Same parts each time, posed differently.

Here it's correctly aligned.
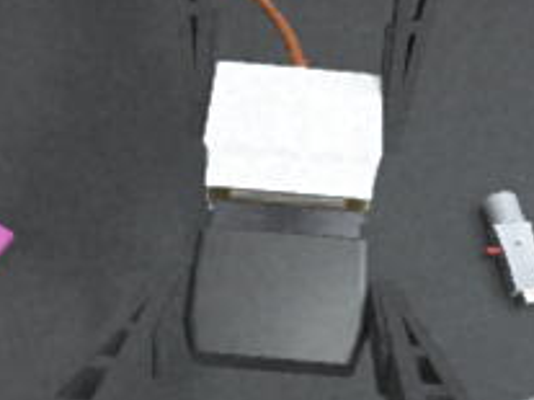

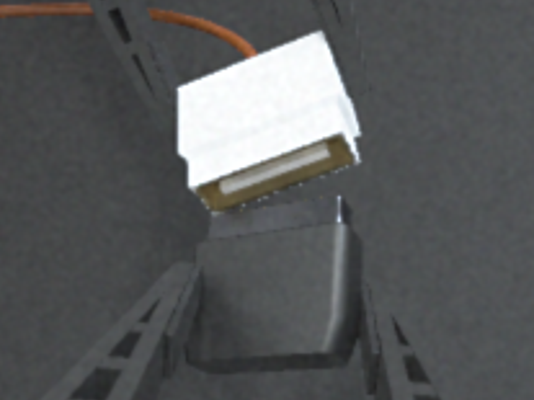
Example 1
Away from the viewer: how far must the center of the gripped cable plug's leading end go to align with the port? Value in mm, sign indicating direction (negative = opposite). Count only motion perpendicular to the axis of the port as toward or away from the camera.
-6.2
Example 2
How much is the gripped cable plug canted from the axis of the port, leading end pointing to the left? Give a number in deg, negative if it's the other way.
-12.3
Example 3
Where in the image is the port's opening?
(275,174)

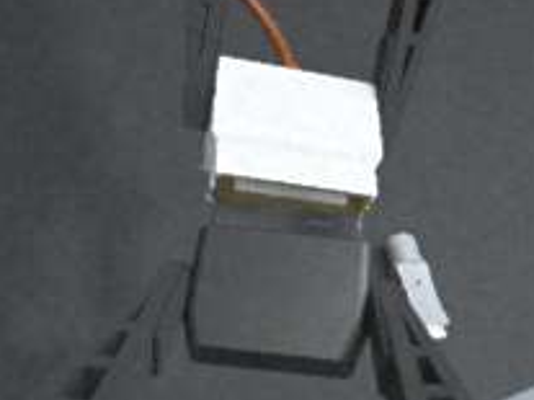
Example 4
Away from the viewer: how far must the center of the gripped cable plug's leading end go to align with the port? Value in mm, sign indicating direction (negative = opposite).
-2.5
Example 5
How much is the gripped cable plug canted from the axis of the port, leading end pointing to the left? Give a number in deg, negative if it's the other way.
-6.0
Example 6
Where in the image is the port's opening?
(291,197)
